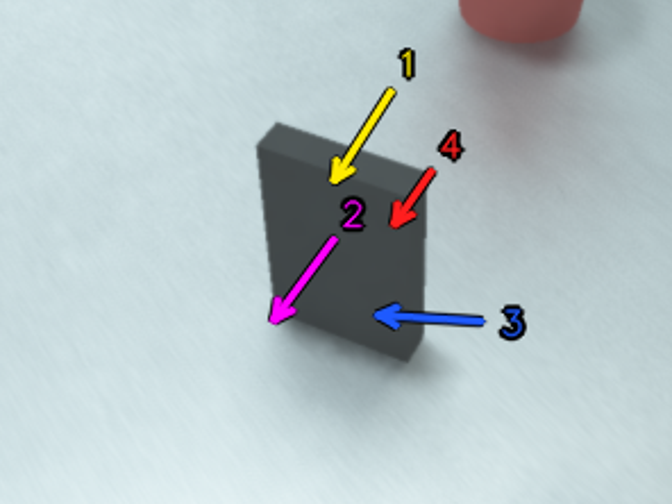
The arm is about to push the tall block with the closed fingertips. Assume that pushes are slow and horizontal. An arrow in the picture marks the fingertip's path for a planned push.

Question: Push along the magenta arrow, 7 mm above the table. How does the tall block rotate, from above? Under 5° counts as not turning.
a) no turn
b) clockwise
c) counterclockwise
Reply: c
